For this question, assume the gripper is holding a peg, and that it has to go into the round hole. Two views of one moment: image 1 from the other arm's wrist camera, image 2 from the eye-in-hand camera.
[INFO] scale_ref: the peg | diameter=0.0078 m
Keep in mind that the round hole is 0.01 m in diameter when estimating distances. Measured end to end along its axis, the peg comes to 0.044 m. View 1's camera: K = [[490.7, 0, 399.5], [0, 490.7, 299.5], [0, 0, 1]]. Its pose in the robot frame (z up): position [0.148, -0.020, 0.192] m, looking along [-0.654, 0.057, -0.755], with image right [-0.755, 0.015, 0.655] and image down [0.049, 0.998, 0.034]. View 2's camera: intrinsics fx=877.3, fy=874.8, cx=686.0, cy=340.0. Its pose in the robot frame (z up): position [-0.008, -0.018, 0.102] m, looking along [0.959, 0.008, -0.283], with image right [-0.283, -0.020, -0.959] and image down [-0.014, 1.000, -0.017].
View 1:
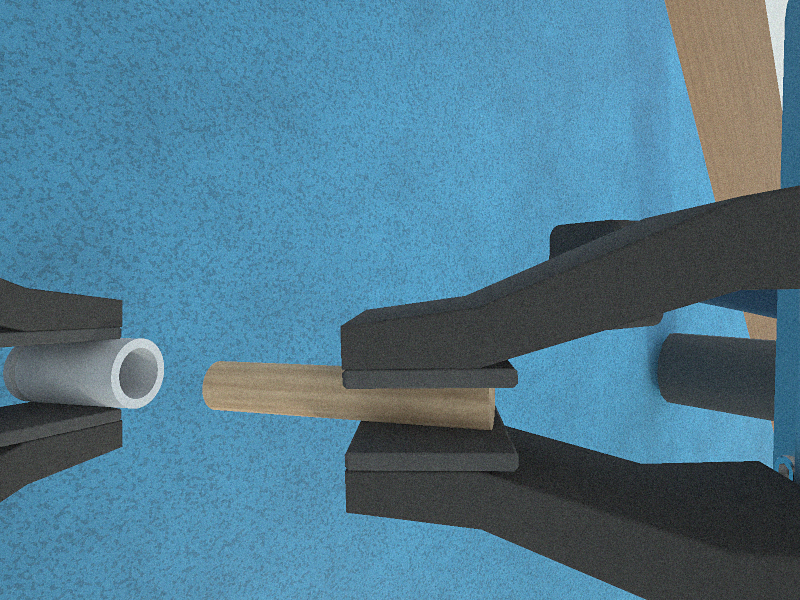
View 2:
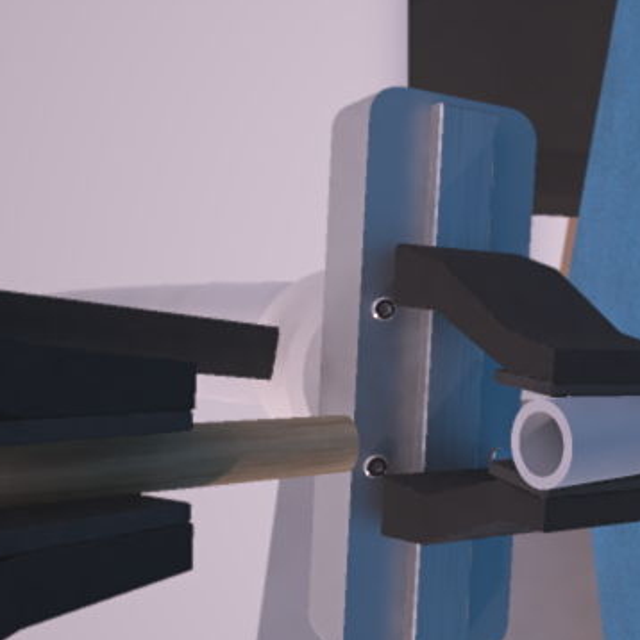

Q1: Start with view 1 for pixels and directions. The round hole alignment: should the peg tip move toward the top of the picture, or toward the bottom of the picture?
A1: Up

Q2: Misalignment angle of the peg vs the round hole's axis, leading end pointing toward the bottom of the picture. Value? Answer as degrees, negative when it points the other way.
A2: 0

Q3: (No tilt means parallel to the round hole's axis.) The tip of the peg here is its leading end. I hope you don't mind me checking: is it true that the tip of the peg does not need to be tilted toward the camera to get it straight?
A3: No

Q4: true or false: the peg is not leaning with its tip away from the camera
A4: false

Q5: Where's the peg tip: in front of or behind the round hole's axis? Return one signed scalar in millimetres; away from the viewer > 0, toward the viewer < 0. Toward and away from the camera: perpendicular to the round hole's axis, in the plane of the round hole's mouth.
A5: -11
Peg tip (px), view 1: [218, 385]
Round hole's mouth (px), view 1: [139, 373]
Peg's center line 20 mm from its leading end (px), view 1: [331, 391]
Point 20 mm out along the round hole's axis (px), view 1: [229, 377]
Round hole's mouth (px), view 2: [540, 444]
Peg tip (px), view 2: [344, 443]
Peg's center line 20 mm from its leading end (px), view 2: [183, 456]
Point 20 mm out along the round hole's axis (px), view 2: [426, 457]
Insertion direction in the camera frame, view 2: [0.63, 0.01, 0.78]
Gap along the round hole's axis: 25 mm
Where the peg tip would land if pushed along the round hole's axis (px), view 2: [494, 429]
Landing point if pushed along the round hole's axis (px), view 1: [91, 379]

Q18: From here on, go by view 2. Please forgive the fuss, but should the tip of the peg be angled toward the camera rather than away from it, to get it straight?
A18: No
